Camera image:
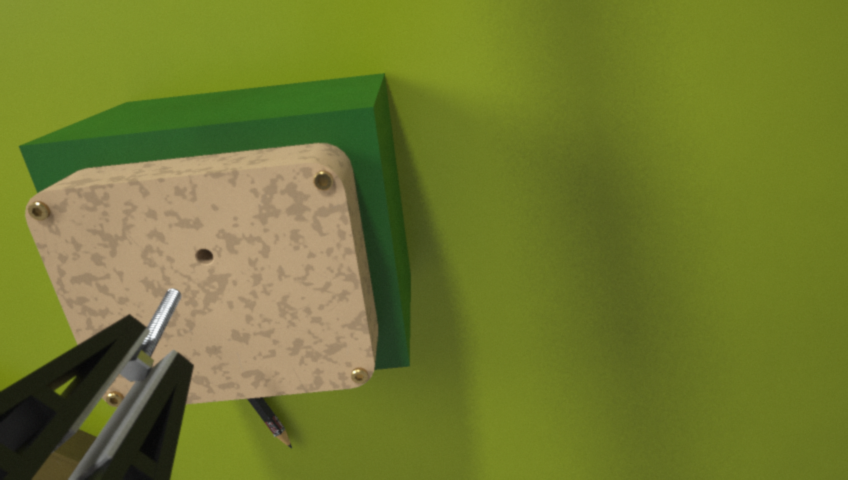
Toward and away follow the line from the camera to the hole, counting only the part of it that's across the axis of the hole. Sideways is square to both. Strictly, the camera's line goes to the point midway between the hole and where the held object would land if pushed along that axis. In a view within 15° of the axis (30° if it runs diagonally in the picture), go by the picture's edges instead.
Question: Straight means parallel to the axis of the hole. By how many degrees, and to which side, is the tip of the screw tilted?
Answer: 6° to the left
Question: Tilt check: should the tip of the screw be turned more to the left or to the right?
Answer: right
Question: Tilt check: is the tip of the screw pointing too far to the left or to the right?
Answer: left
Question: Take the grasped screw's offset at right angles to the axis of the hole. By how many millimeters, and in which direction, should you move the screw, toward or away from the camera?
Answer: 2.5 mm away from the camera
